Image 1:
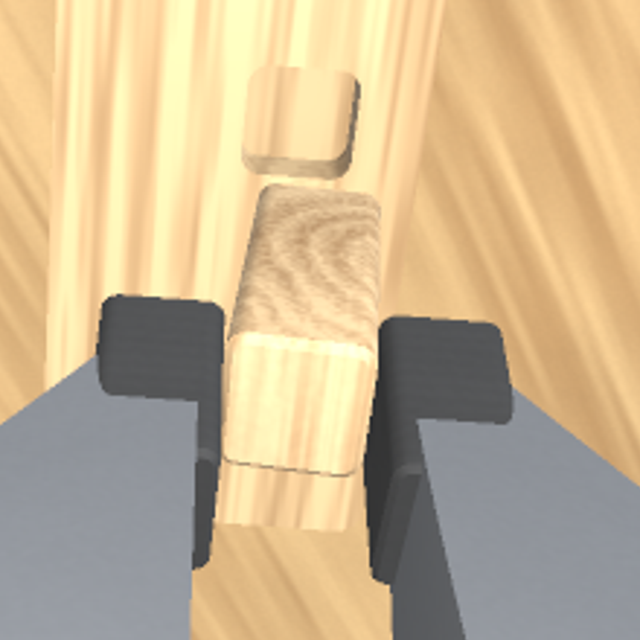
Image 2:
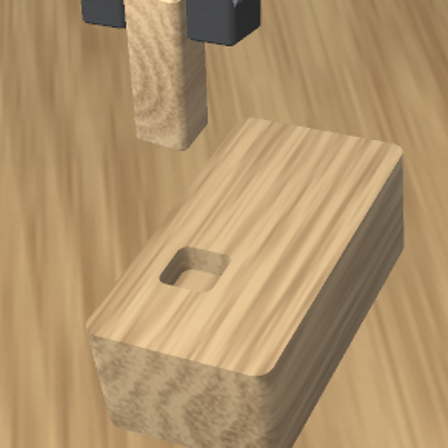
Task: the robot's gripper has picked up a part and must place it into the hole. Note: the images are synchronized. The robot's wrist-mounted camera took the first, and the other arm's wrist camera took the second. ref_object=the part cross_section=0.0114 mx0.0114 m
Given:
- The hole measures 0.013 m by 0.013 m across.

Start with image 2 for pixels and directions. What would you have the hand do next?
Tilt the part's back end 5 degrees left and 3 degrees farther from the camera, pivoting on its leading end. Then guide it straight in.
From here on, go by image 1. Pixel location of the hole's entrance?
(300, 123)
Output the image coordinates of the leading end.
(314, 243)
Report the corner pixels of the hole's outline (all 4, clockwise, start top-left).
(249, 63), (363, 72), (348, 181), (239, 172)
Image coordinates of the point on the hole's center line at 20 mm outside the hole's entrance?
(308, 184)
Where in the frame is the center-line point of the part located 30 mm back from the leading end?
(296, 389)
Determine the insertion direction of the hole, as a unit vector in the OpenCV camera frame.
[0.03, -0.51, 0.86]
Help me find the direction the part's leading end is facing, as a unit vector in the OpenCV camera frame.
[0.13, -0.50, 0.86]
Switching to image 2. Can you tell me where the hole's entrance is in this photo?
(195, 269)
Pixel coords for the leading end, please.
(172, 131)
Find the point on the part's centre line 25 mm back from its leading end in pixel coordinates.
(165, 20)
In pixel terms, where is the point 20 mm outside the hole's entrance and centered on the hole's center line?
(182, 195)
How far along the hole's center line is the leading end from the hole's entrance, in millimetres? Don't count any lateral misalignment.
36.1 mm
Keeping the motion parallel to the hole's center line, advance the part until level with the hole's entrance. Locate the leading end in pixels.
(196, 269)
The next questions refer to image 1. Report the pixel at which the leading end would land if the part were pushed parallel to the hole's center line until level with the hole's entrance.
(297, 122)
